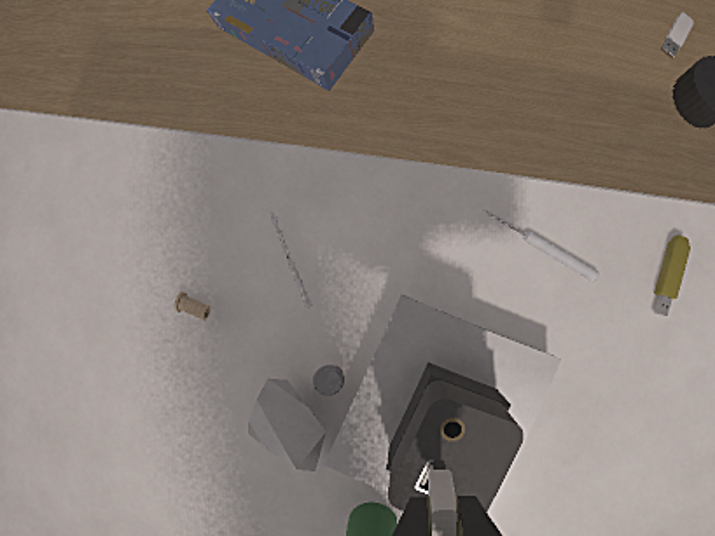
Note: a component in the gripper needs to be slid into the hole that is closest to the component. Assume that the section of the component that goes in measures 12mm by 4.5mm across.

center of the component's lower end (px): (438, 474)
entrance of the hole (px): (429, 476)
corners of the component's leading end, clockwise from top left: (432, 460), (444, 460), (444, 488), (432, 488)
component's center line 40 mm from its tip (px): (443, 521)
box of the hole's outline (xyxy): [417, 461, 442, 491]
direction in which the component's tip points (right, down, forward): [0.00, 0.24, 0.97]
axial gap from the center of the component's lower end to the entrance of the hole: 6.3 mm
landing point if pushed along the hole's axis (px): (437, 468)
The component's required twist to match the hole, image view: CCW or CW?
CW
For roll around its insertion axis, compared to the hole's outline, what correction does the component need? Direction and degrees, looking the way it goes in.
Clockwise 23°
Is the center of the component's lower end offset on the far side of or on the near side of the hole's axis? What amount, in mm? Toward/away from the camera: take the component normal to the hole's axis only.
near side, 3.2 mm
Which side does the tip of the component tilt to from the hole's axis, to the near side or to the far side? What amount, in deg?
0°
